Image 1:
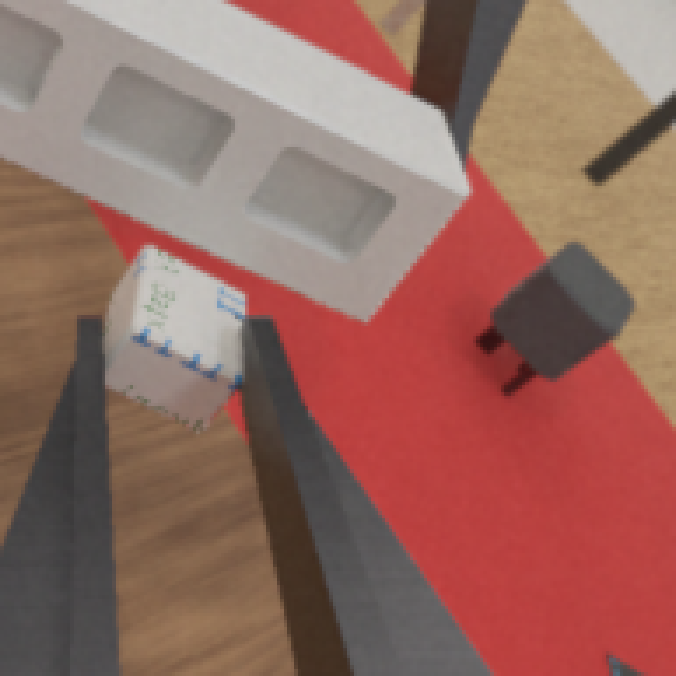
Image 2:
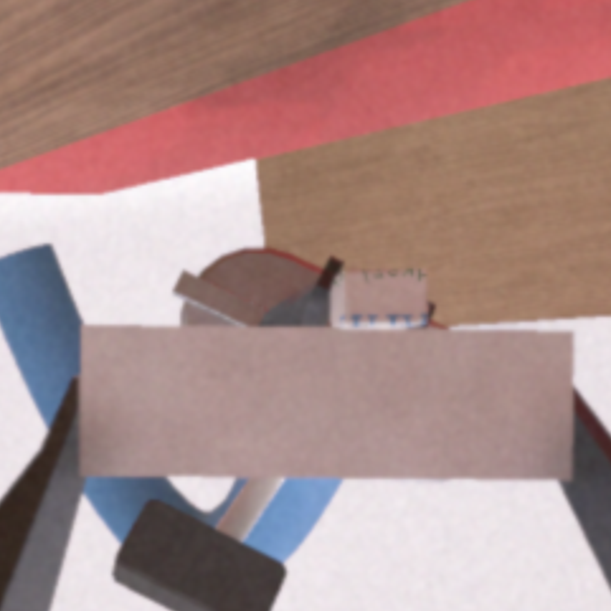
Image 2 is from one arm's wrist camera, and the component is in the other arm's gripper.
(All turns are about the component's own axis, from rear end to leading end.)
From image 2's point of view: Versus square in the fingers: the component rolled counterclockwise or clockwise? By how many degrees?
counterclockwise, 27 degrees

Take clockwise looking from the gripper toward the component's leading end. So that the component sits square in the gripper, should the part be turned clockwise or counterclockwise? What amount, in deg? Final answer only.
counterclockwise, 27 degrees

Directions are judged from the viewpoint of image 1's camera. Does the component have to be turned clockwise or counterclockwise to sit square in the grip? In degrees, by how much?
counterclockwise, 27 degrees

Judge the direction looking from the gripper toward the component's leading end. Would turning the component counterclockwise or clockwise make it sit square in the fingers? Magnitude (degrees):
counterclockwise, 27 degrees
